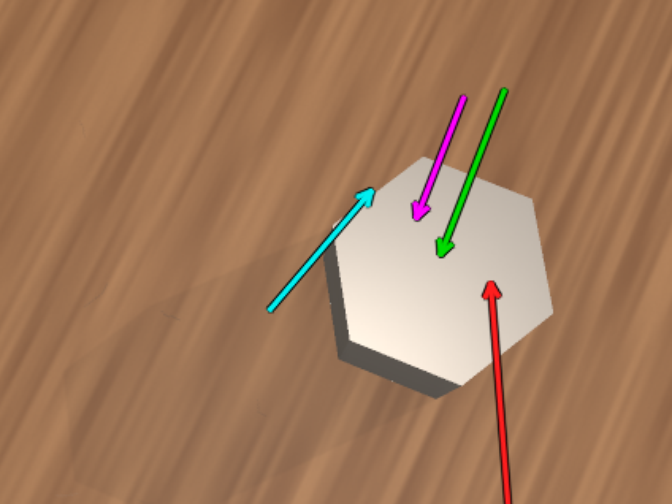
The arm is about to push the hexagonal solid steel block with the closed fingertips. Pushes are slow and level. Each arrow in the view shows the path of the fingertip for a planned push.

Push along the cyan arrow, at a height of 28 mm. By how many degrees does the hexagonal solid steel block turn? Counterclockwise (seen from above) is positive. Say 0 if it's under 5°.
-31
